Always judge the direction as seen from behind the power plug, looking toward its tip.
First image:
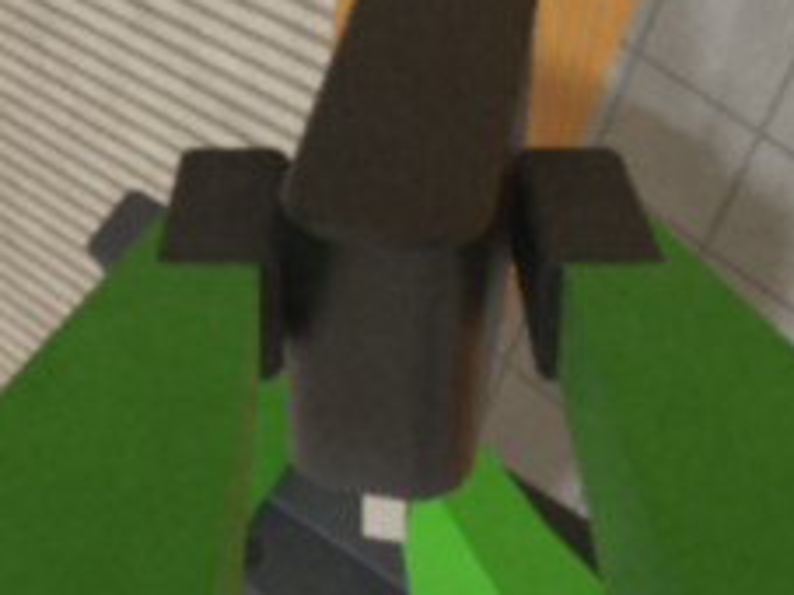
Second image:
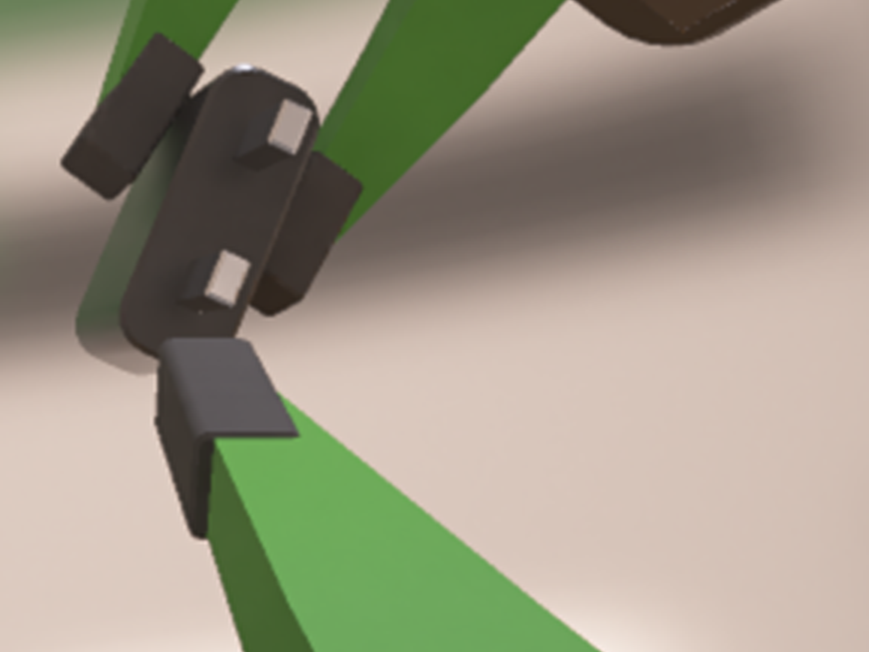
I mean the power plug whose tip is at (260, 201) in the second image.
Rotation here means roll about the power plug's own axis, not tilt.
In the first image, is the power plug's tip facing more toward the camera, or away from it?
away

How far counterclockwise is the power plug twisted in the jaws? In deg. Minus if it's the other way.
-12
